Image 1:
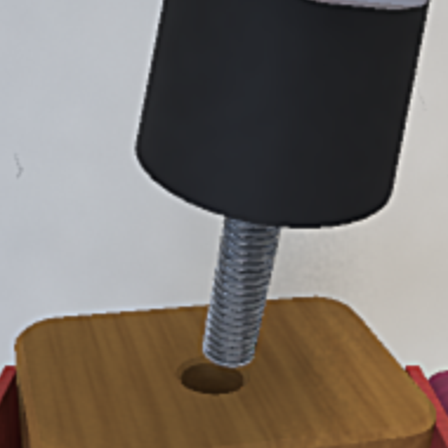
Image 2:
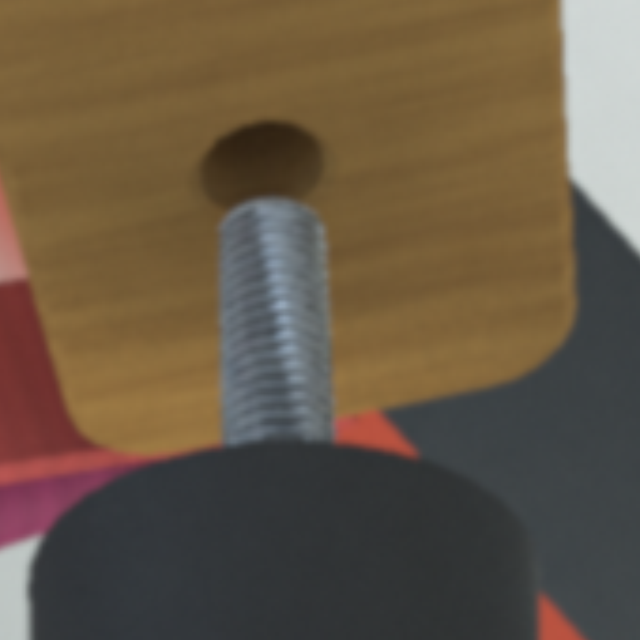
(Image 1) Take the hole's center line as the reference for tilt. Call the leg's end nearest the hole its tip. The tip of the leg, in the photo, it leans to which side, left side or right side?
left

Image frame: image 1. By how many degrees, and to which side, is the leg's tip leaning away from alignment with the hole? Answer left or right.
6 degrees, left

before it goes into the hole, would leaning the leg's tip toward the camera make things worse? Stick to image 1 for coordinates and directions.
no

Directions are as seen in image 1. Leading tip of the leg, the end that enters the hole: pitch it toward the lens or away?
Toward the lens

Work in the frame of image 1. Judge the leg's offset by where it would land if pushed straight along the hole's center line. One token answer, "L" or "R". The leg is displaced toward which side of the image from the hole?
R

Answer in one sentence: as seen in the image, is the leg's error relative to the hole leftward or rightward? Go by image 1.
Its error is rightward.

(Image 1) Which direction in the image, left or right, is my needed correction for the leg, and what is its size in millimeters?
Left, 1.5 mm
